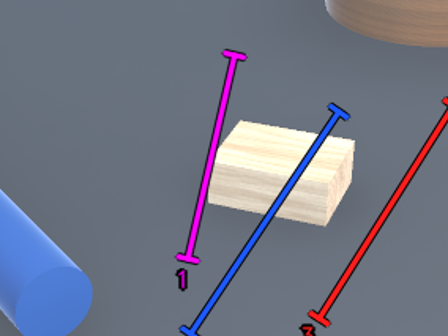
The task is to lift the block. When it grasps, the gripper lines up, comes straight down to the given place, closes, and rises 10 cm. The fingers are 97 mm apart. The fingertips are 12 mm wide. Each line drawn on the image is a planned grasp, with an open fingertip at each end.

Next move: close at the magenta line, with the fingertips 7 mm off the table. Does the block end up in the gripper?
No
